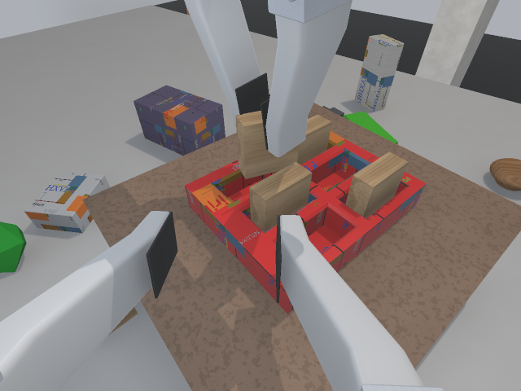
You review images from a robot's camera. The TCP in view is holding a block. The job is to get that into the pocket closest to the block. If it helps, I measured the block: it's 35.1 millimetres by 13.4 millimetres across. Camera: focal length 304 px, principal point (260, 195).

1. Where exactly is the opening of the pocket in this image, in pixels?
(249, 177)
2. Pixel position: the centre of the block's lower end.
(267, 166)
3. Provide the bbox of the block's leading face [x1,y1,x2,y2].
[238, 155, 296, 179]
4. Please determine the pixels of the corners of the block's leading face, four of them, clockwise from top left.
(238, 167), (287, 155), (296, 166), (245, 179)
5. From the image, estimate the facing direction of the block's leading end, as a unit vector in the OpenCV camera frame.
[0.00, 0.74, 0.68]
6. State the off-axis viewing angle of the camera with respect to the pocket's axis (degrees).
49°
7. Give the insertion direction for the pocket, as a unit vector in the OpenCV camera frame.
[0.00, 0.72, 0.70]
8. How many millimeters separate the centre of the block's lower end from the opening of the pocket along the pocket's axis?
7 mm
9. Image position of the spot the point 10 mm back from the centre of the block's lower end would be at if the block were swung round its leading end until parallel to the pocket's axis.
(267, 154)
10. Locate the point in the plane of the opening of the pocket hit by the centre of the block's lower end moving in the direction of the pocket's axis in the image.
(267, 175)
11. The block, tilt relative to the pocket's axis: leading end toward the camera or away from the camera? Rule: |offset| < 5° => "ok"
ok
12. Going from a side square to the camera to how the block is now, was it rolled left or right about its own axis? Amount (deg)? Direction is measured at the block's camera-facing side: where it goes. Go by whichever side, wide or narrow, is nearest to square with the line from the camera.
right, 24°
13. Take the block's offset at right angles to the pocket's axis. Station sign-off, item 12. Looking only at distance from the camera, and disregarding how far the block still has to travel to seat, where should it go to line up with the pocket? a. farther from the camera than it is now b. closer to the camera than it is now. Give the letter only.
b
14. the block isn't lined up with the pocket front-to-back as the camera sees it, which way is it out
back, away from the camera
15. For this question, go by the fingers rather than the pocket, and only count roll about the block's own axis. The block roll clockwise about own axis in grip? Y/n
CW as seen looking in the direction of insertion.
yes
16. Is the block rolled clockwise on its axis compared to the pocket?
yes
